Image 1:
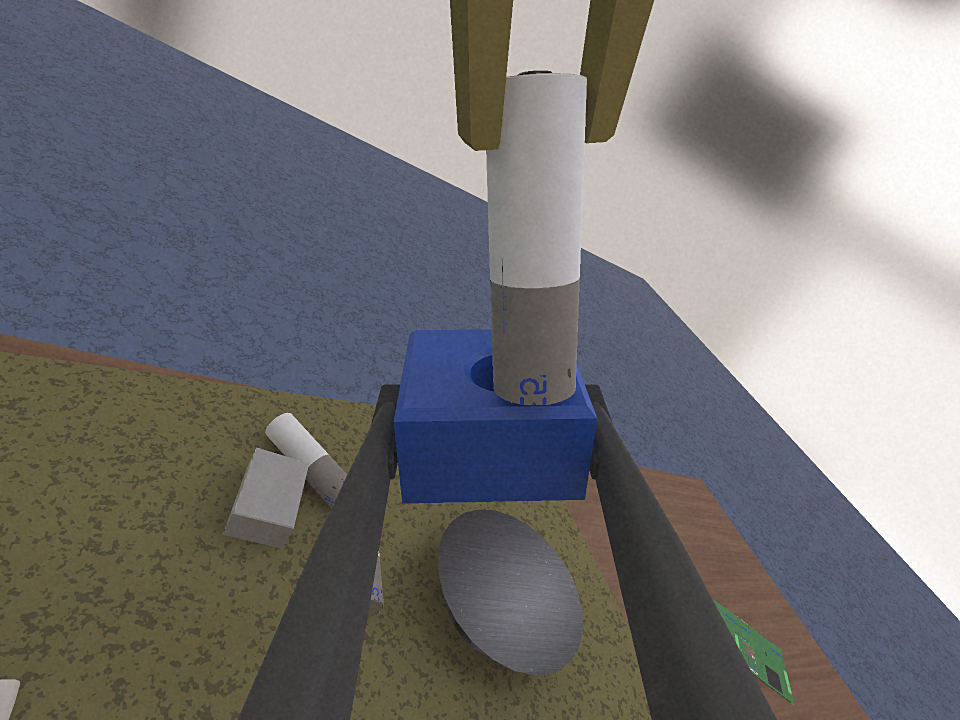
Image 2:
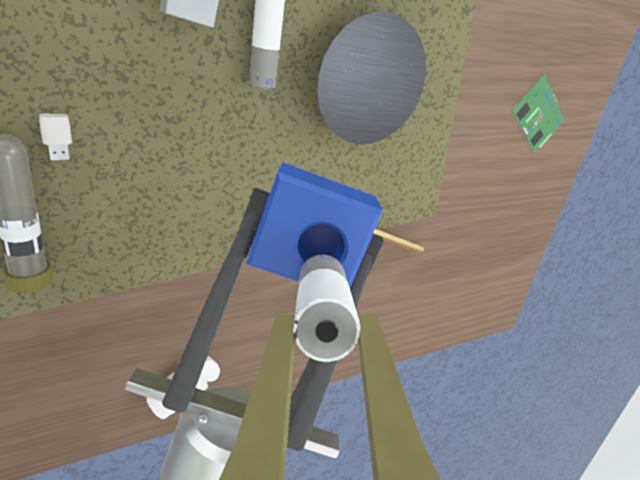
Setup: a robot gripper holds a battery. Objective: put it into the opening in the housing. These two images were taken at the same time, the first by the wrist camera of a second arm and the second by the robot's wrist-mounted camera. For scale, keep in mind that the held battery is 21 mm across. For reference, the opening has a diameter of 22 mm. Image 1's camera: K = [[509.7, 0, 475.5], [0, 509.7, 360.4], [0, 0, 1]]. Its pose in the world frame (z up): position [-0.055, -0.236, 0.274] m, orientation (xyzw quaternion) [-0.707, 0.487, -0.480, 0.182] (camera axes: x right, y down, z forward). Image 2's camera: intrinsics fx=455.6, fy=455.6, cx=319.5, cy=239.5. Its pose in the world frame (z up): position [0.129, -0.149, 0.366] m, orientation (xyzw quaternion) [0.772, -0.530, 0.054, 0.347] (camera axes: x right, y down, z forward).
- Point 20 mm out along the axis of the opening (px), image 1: (511, 302)
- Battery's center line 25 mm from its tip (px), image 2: (323, 291)
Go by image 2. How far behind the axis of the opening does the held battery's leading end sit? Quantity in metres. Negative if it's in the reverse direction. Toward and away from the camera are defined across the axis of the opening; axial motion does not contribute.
0.0137
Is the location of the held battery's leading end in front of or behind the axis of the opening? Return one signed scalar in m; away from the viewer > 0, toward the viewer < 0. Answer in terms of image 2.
0.0137
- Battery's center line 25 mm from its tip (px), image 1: (534, 293)
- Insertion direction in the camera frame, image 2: [0.00, -0.31, 0.95]
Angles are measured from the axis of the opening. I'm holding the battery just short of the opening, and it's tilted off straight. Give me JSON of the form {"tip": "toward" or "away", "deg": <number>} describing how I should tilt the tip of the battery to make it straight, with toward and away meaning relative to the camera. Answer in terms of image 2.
{"tip": "toward", "deg": 9}
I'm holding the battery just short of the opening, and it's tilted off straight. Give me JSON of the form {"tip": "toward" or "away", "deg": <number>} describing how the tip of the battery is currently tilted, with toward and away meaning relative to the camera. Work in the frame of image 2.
{"tip": "away", "deg": 9}
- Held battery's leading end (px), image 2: (322, 276)
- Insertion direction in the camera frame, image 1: [0.00, 0.86, 0.51]
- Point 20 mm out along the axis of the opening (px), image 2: (321, 263)
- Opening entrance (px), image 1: (509, 367)
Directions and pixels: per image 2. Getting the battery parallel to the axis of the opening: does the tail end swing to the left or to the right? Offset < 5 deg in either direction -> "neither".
neither
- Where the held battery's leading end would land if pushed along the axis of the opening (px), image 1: (533, 393)
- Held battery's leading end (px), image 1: (534, 387)
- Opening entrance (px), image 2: (321, 247)
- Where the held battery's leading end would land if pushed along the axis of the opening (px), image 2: (322, 275)
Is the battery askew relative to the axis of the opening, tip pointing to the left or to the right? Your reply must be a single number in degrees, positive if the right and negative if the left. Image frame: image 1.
3
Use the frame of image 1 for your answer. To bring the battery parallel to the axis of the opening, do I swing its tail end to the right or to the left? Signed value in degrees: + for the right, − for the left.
3
